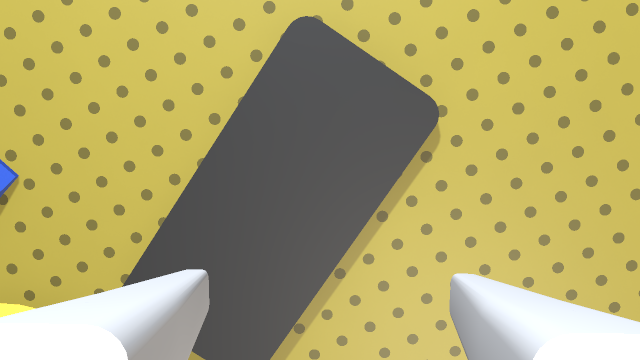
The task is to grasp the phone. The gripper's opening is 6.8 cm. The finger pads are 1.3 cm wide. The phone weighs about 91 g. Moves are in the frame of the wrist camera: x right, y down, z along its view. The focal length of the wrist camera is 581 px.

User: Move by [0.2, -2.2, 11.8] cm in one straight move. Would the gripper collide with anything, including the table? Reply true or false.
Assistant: true

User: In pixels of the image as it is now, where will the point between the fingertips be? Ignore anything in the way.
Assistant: [330, 200]

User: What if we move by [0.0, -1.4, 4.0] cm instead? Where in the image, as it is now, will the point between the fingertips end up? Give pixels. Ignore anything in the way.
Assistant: [327, 231]

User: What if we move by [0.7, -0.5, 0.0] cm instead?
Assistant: [355, 274]

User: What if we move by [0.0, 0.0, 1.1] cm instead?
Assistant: [328, 285]
